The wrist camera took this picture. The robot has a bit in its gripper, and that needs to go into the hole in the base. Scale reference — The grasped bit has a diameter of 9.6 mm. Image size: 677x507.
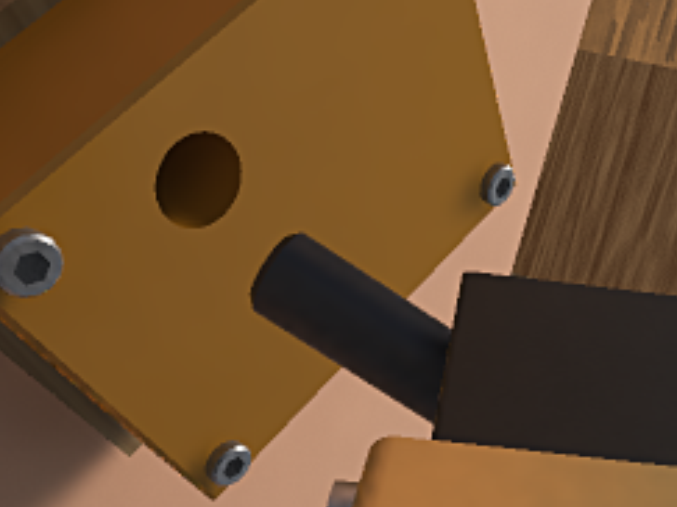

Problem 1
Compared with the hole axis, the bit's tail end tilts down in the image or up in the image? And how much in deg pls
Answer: Down, 1°
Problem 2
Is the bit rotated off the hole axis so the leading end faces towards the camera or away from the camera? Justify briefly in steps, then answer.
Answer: If it were straight, the bit would be seen about 47° from end-on
It's seen about 77° from end-on
Its tail end leans 77 - 47 = 30° away from the camera, so its leading end points towards the camera
Answer: Towards
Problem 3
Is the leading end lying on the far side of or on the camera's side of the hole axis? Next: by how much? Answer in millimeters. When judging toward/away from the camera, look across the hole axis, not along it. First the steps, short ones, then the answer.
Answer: Leading end at (271,267), hole at (200,181)
Gap along the axis ≈ 19.0 mm
Pushed straight in, it lands at (158,195)
Its miss has a component of 28.9 px towards the camera
Scale that way ≈ 7.5 px/mm
Offset = 28.9 / 7.5 = 3.9 mm
Answer: Camera's side, 3.9 mm
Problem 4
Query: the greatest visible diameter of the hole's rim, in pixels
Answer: 100 px
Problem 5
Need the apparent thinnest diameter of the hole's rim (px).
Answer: 83 px
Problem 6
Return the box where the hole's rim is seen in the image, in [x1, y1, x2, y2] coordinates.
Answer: [155, 131, 241, 228]
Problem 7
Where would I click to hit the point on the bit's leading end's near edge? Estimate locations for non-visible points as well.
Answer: (263,263)
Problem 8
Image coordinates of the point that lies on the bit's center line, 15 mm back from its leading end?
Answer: (396,347)
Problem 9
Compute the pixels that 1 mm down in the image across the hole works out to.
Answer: 8.7
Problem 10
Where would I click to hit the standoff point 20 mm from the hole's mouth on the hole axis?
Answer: (318,253)
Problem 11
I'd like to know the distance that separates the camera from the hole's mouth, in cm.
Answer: 11.3 cm
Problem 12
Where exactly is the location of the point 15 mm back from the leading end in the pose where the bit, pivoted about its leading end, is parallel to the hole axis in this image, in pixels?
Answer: (373,332)
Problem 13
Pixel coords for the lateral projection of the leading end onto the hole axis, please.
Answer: (312,249)
